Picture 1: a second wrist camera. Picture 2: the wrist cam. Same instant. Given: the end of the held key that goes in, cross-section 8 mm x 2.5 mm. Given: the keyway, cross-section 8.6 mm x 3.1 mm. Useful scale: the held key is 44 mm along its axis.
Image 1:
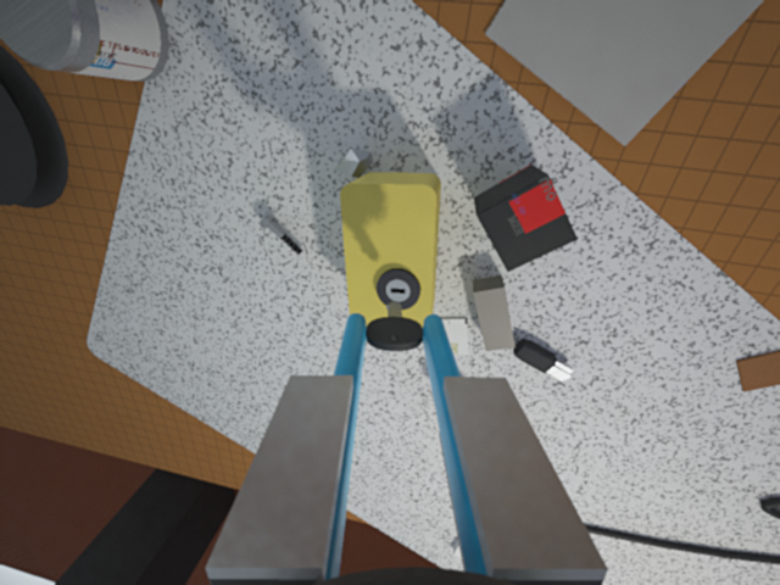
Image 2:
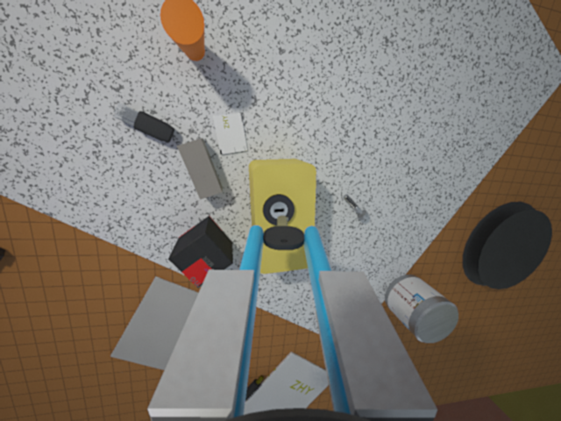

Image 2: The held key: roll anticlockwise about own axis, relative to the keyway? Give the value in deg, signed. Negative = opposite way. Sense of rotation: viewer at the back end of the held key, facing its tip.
-1
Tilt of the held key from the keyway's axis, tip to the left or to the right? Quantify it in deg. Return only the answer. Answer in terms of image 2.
Right, 11°
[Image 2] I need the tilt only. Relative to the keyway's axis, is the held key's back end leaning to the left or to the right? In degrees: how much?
Left, 11°
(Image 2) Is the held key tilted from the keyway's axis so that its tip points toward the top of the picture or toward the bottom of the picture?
Up
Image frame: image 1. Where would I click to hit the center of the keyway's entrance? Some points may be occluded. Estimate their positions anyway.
[397, 290]
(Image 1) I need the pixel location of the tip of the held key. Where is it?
[393, 303]
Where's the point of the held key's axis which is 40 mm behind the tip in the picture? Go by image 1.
[394, 342]
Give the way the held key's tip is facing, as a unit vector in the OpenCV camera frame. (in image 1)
[-0.01, -0.38, 0.92]
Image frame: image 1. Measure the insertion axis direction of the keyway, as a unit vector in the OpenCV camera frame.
[0.19, -0.45, 0.87]
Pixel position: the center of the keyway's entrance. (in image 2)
[279, 210]
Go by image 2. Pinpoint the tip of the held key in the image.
[282, 216]
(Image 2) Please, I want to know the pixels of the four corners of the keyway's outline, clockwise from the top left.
[273, 209], [284, 208], [284, 211], [273, 212]
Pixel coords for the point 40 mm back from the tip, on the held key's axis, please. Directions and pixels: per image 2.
[284, 244]
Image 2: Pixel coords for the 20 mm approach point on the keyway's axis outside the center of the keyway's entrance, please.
[284, 218]
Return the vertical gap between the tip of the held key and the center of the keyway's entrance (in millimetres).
15.5 mm
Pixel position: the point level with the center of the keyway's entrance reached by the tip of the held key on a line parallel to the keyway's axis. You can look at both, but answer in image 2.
[278, 210]
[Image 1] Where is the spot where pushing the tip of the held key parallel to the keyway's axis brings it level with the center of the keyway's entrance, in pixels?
[398, 290]
